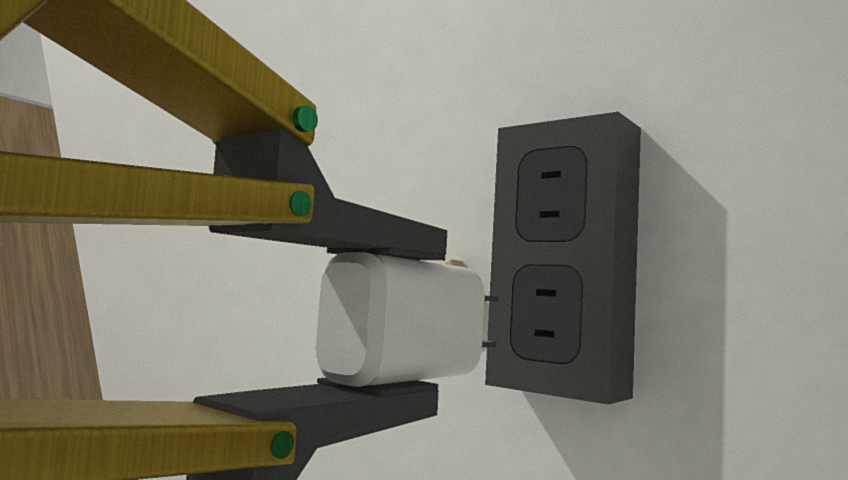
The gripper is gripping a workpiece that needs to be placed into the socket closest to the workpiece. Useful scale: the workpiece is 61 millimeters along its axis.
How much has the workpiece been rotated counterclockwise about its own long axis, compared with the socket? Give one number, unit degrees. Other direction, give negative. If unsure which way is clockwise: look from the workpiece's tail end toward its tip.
0

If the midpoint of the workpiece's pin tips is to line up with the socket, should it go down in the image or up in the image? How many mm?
2.7 mm up

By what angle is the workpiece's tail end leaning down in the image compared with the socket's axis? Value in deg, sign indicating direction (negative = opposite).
0

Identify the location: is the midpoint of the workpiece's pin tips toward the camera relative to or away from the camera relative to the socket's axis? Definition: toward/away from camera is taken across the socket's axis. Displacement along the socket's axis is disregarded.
away

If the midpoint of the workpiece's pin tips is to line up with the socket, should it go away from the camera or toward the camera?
toward

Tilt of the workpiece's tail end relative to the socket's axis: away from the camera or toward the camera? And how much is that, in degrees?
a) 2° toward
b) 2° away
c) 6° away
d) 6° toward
a

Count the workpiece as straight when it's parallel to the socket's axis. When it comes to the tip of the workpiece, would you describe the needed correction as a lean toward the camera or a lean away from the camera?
Toward

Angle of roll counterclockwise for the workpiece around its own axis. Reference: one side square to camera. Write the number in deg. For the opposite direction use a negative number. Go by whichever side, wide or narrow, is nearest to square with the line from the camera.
-3

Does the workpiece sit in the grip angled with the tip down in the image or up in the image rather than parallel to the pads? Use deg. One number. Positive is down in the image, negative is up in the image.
1

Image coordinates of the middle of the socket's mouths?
[545, 313]

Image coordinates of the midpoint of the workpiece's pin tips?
[488, 320]

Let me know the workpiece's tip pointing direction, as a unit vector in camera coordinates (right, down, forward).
[0.59, 0.11, 0.80]

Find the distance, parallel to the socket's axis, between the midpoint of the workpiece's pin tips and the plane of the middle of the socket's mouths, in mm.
24.2 mm

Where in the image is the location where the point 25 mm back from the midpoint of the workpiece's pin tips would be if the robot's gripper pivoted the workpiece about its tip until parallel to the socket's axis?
[436, 320]

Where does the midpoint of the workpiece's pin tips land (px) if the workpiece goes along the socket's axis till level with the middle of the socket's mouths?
[529, 321]

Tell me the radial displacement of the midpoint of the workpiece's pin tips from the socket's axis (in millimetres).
6.2
